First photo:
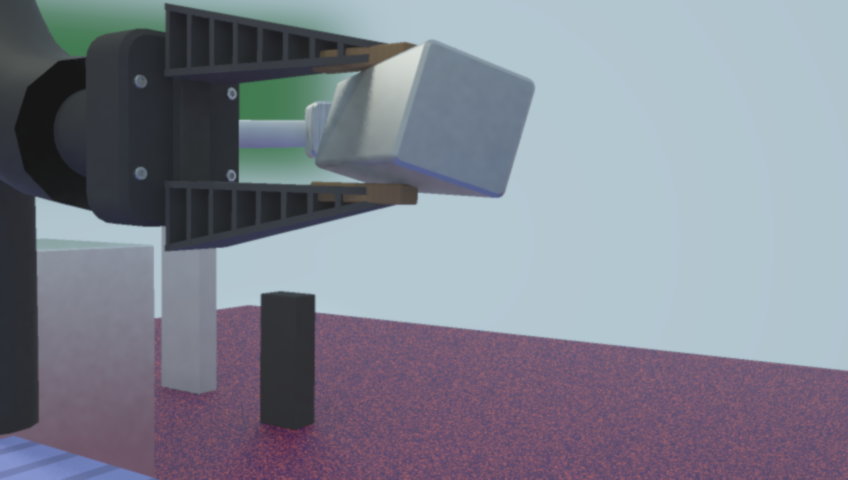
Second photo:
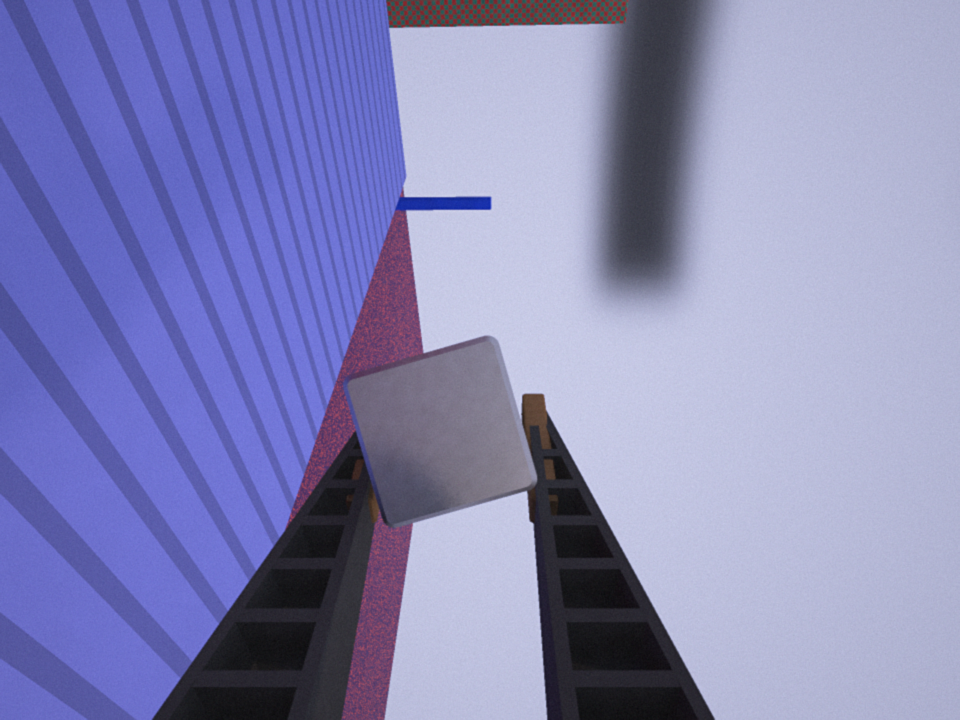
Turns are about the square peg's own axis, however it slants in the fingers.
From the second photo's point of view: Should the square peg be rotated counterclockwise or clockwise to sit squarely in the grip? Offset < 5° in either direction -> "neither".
clockwise
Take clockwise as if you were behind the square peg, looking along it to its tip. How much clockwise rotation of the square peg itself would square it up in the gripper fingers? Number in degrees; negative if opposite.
16
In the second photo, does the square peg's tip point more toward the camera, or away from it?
away
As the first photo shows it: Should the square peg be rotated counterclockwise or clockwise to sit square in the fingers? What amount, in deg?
counterclockwise, 16°
